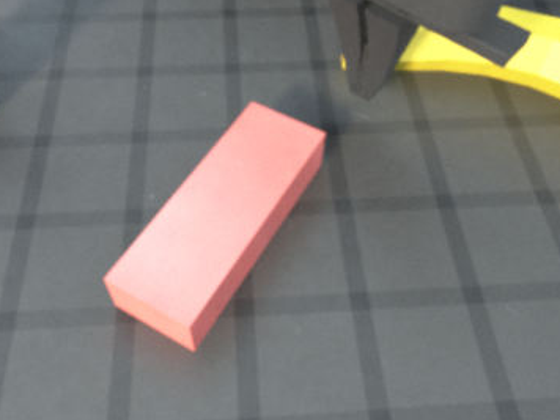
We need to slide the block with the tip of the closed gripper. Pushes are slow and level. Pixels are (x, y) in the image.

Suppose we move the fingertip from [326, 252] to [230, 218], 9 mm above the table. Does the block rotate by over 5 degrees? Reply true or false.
false
